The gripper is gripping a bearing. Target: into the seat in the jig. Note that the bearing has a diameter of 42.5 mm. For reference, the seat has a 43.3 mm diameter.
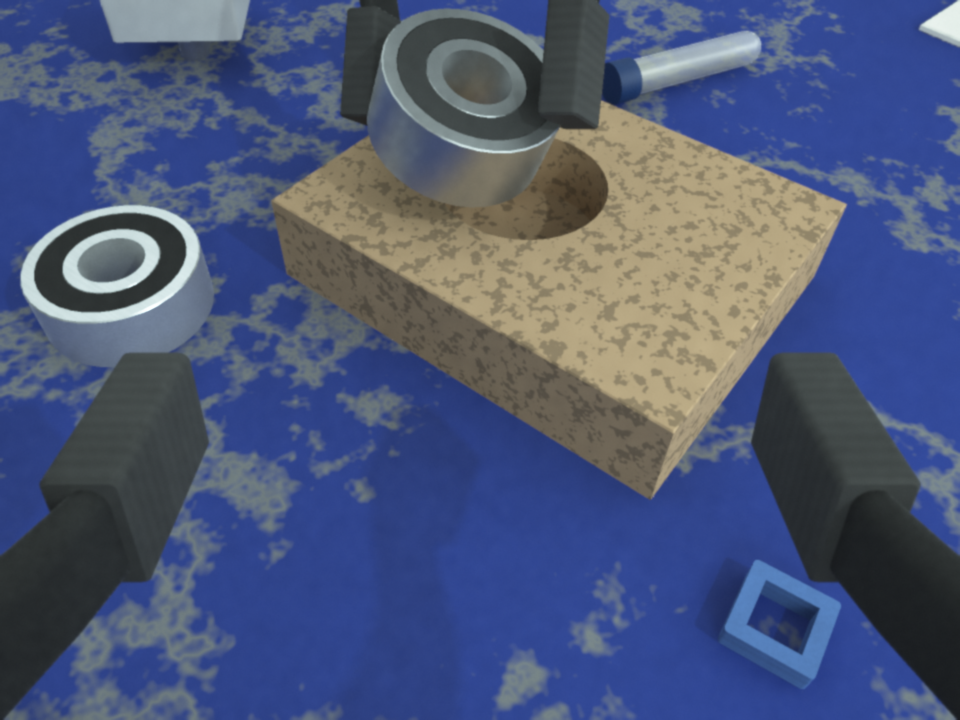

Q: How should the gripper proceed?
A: Swing the bearing's upper end 15° to the left and 11° away from the viewer, pivoting on its leading end. Move the bearing 17.1 mm to the right and 2.1 mm away from the viewer. Then slide it straight in.
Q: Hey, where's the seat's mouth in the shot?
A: (523, 183)
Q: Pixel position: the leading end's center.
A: (455, 135)
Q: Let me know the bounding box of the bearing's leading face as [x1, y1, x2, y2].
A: [367, 69, 539, 207]
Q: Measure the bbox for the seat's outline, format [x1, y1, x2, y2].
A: [438, 133, 607, 240]
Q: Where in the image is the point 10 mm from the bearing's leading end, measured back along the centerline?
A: (466, 105)
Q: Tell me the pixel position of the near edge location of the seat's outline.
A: (523, 239)
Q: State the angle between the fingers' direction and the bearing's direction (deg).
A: 56°
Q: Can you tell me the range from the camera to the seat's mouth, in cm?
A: 21.5 cm
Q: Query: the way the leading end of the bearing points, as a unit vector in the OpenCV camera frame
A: [-0.28, 0.46, 0.84]
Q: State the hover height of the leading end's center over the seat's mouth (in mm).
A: 14.9 mm
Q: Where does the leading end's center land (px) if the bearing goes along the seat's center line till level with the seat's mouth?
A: (455, 185)
